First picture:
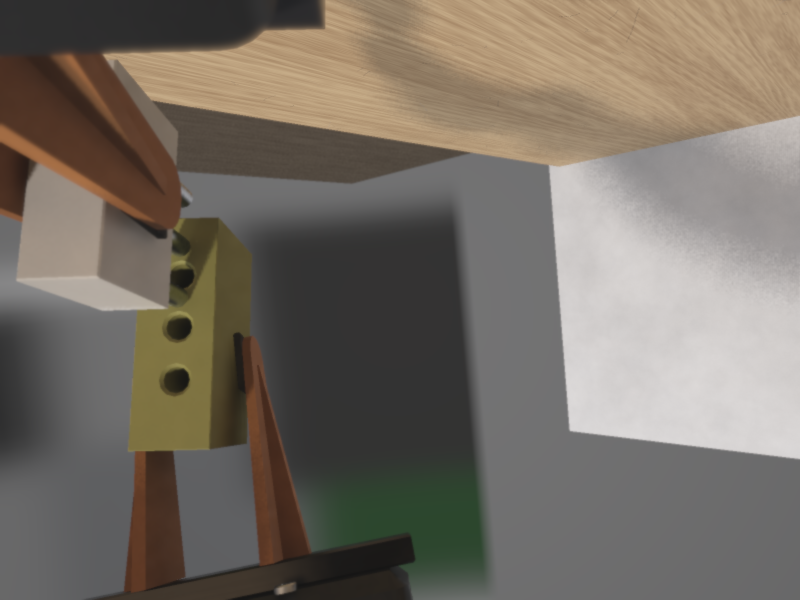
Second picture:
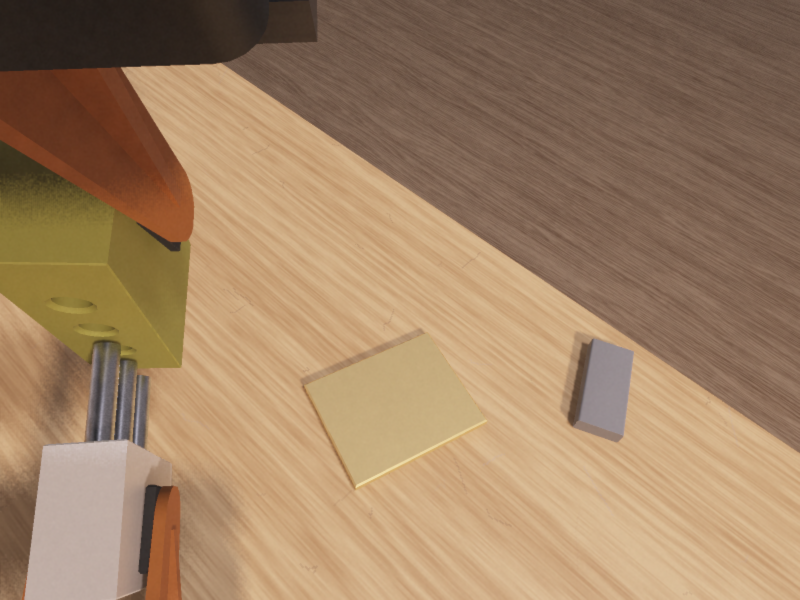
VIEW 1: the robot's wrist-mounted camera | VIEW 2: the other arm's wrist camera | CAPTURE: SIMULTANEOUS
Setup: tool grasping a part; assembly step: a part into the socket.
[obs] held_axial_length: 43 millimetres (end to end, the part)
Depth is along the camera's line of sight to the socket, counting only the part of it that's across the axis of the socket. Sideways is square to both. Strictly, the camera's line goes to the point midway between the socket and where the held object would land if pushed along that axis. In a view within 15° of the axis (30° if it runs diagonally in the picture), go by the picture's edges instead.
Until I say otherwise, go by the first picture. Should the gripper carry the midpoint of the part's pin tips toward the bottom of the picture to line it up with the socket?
Yes
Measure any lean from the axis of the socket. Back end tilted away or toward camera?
away
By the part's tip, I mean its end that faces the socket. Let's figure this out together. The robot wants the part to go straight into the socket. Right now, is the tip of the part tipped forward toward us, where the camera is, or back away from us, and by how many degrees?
Forward toward us, 2 degrees.
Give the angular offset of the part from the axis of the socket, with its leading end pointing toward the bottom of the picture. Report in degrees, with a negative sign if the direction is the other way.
-1
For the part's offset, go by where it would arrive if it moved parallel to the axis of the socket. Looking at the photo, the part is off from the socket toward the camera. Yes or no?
No
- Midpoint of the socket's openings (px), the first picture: x=178, y=326
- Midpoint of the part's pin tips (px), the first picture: x=180, y=247
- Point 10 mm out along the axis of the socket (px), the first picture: x=159, y=319
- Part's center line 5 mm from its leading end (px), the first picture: x=171, y=240
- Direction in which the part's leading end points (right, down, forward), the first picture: [0.04, 0.19, 0.98]
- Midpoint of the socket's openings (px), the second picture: x=96, y=330
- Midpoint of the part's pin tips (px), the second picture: x=125, y=363
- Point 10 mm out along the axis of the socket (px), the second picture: x=89, y=385
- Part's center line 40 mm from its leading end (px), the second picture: x=109, y=573
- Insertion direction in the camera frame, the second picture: [-0.06, -0.93, 0.35]
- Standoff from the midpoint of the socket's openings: 1 mm
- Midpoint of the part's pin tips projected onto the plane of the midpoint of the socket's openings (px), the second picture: x=125, y=359
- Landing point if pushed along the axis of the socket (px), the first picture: x=181, y=248
